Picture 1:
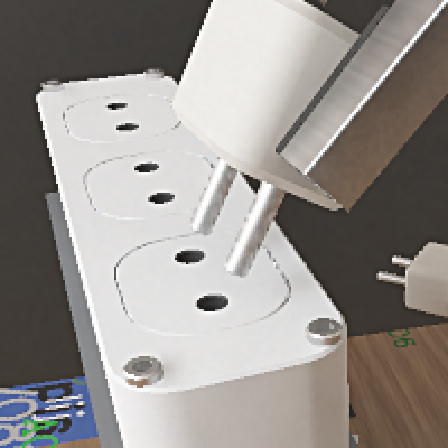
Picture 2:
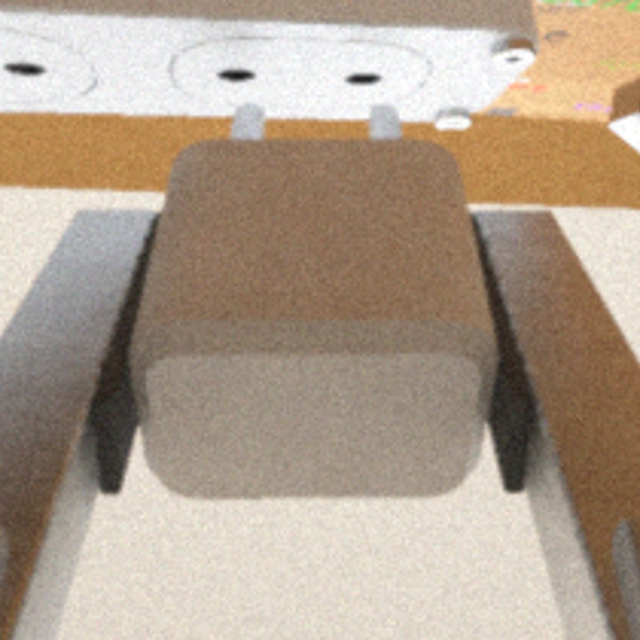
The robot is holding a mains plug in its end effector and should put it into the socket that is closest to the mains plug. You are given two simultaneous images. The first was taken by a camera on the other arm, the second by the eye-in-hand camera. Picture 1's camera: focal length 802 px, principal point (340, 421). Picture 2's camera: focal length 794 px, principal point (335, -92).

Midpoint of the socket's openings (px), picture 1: (200, 278)
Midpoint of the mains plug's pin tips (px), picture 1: (215, 251)
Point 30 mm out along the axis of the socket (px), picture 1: (178, 120)
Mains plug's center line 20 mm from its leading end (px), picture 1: (260, 150)
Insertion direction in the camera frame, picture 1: [0.01, 0.77, 0.64]
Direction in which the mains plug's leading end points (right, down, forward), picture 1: [-0.45, 0.82, 0.35]
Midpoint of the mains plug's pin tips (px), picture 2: (316, 112)
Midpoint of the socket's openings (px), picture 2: (300, 77)
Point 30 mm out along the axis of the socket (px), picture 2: (299, 301)
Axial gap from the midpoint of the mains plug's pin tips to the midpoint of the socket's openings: 6.1 mm
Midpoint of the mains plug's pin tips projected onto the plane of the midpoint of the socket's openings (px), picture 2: (316, 70)
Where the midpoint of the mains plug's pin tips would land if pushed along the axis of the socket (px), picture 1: (219, 280)
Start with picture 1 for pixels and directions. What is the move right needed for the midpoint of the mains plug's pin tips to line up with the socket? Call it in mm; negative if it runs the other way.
-3.5
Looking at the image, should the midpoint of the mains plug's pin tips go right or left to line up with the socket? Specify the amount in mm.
3.5 mm left
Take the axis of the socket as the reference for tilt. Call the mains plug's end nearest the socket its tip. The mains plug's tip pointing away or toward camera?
toward
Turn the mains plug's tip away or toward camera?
away
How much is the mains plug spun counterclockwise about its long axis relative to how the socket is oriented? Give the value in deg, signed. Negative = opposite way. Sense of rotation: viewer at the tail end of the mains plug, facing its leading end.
6.4
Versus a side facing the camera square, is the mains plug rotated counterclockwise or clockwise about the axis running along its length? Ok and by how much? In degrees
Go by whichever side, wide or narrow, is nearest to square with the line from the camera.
28.0° counterclockwise
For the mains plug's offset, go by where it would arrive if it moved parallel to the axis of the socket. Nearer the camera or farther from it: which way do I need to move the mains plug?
Farther from it.
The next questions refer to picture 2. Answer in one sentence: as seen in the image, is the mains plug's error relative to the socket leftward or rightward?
Its error is rightward.
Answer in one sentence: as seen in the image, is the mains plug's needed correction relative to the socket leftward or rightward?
Its needed correction is leftward.
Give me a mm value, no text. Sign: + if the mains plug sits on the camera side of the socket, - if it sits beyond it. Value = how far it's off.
2.9
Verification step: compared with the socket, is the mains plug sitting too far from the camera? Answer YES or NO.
NO
